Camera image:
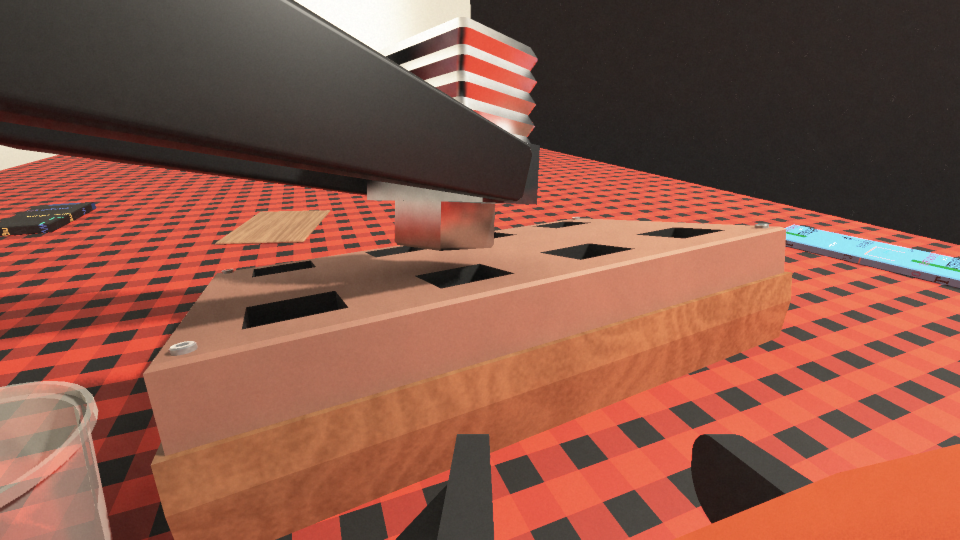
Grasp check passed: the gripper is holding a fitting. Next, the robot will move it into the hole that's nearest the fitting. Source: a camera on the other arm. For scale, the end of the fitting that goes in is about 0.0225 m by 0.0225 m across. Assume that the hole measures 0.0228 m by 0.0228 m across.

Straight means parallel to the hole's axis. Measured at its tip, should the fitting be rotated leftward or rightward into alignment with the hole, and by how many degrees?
Rightward, 8°
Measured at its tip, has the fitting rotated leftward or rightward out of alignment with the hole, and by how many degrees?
Leftward, 8°
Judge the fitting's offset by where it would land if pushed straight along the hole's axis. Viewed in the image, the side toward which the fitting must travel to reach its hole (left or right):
Right
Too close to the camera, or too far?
Too far.
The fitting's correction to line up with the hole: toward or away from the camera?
Toward
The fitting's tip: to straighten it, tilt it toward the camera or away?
Away, by 3°.
